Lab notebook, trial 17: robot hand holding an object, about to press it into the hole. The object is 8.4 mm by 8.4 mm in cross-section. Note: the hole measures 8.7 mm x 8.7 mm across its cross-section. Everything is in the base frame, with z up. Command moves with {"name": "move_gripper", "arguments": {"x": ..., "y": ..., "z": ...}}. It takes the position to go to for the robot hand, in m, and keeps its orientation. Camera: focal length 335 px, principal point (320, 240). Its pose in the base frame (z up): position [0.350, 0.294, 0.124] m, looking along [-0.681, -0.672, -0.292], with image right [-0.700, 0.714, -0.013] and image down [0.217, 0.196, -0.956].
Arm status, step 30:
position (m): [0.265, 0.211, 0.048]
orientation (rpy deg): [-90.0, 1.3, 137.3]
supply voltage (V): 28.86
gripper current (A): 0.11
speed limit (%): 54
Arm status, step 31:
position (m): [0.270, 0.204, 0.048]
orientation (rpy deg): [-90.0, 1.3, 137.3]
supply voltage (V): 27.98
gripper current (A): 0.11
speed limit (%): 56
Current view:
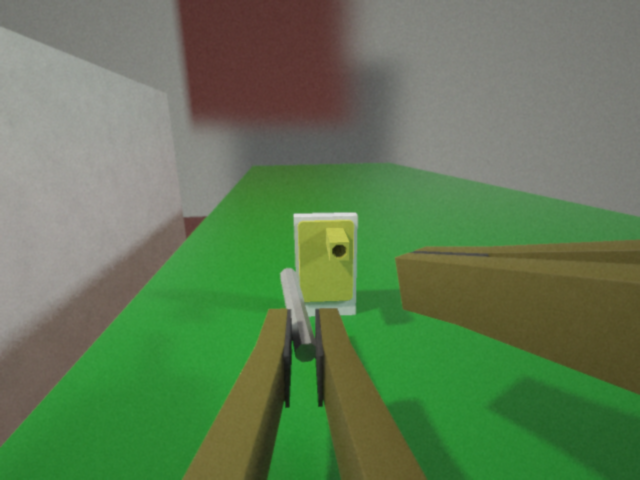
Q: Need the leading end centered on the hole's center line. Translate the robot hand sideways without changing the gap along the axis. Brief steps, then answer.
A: Now at [0.270, 0.204, 0.048]
Move by [-0.022, 0.020, 0.010]
x: 0.270 - 0.022 = 0.248
y: 0.204 + 0.020 = 0.224
z: 0.048 + 0.010 = 0.058
=> {"name": "move_gripper", "arguments": {"x": 0.248, "y": 0.224, "z": 0.058}}
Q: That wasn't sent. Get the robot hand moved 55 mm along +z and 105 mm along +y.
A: {"name": "move_gripper", "arguments": {"x": 0.270, "y": 0.309, "z": 0.103}}
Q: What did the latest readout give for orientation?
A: [-90.0, 1.3, 137.3]
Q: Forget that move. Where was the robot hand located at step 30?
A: [0.265, 0.211, 0.048]
